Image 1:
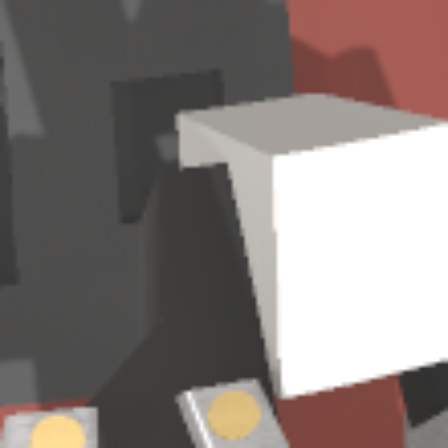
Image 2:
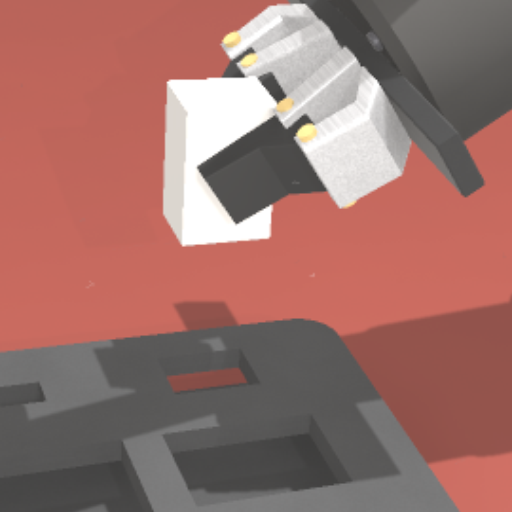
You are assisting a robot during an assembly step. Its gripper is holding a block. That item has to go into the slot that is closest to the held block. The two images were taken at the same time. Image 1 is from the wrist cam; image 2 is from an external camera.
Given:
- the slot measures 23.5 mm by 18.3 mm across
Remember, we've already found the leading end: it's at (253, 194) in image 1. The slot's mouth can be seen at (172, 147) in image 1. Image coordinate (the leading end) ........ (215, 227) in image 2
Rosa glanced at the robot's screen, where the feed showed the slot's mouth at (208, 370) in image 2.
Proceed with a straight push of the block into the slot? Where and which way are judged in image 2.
Yes. It's lined up and straight, so push it straight in.
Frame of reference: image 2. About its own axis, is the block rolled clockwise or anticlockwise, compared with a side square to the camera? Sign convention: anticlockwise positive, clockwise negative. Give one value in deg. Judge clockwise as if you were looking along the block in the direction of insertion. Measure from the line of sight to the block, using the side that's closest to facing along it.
18
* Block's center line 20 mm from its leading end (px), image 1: (309, 227)
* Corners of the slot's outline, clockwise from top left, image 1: (110, 82), (222, 68), (231, 209), (119, 225)
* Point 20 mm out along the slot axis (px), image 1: (203, 166)
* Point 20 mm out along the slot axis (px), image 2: (211, 307)
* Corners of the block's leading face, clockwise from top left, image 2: (165, 215), (246, 208), (267, 238), (183, 246)
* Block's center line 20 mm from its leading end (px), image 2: (219, 155)
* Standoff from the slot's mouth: 4.38 cm
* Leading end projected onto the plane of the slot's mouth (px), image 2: (208, 370)
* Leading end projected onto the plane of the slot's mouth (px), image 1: (171, 147)
